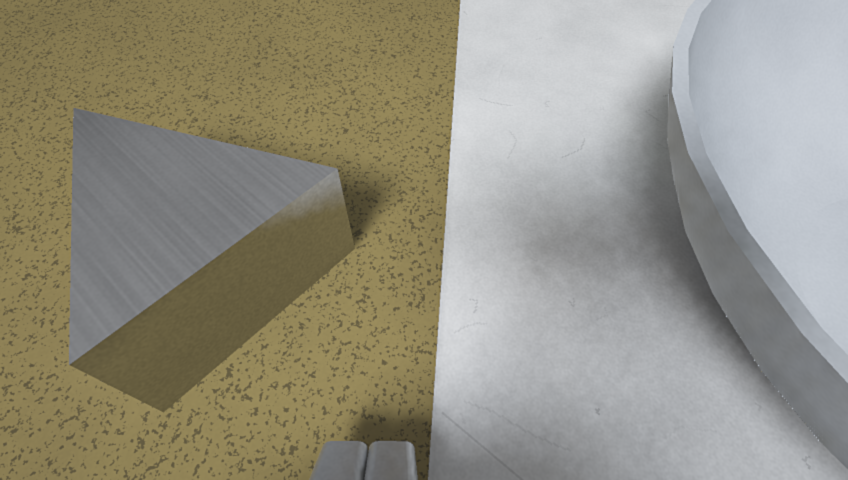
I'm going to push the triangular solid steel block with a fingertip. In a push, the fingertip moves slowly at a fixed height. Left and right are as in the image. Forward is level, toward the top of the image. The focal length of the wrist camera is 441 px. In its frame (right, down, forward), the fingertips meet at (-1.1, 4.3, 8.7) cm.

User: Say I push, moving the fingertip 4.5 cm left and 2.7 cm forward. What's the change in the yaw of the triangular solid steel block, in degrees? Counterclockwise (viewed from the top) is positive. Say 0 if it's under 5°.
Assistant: -23

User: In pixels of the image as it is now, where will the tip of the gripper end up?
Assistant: (181, 330)

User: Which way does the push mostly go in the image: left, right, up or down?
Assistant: left

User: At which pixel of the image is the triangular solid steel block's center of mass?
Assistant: (196, 239)

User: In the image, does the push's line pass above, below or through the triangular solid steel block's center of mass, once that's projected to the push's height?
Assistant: Below it

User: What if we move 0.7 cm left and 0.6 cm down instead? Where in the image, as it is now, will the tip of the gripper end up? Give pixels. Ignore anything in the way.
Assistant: (339, 465)

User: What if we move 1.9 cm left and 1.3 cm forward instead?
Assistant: (281, 394)

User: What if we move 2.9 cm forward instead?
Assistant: (377, 323)

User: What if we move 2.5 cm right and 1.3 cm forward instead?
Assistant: (491, 394)
